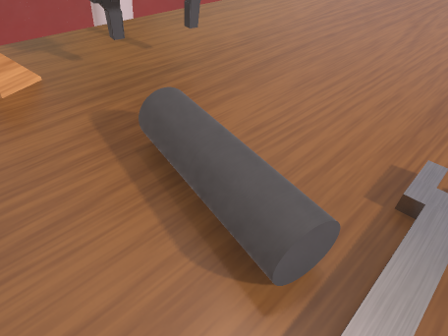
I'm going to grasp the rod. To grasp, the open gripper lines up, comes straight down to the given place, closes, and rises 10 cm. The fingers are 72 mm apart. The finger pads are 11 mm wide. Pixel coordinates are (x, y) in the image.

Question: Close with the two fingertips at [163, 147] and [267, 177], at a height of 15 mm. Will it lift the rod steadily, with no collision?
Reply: No
